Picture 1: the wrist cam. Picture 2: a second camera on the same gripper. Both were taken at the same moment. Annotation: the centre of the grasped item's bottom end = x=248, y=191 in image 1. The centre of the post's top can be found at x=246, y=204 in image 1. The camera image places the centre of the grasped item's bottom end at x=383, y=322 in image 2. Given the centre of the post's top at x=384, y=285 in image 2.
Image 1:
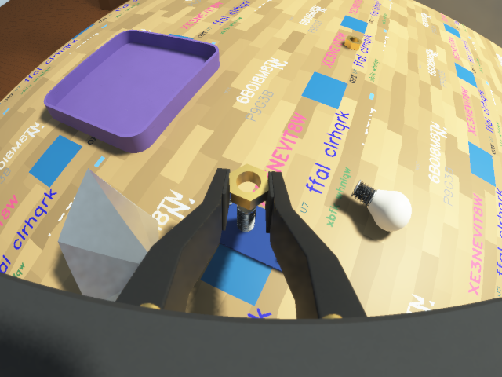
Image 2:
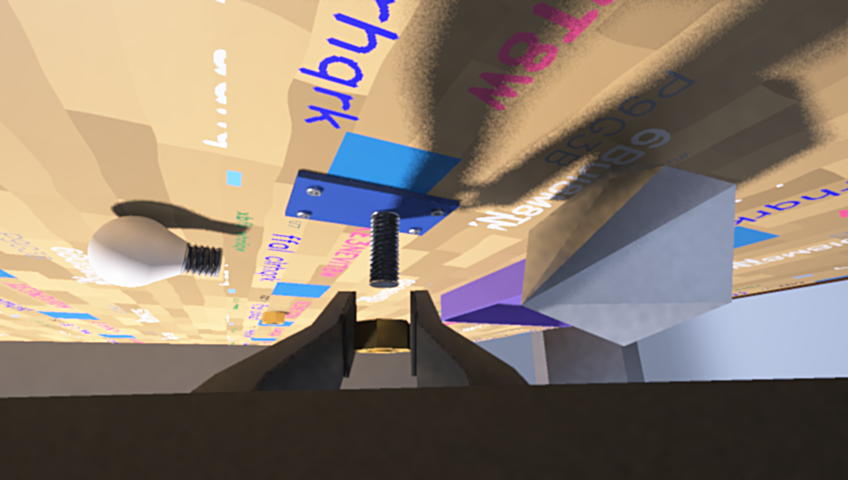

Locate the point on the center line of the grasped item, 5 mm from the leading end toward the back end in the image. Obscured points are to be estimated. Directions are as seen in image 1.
x=248, y=186
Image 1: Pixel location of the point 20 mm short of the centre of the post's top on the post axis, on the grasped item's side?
x=248, y=181
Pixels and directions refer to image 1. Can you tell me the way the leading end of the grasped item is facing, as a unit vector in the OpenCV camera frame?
[-0.03, 0.50, 0.86]
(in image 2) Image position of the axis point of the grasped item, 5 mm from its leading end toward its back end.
x=382, y=338
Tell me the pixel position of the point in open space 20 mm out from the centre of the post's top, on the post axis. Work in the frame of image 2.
x=383, y=350
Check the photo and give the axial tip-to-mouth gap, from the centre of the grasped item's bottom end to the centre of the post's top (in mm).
11.6 mm
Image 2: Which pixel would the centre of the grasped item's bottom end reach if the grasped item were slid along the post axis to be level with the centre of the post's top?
x=383, y=285
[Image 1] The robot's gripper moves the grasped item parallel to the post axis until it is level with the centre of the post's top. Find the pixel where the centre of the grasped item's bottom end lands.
x=247, y=203
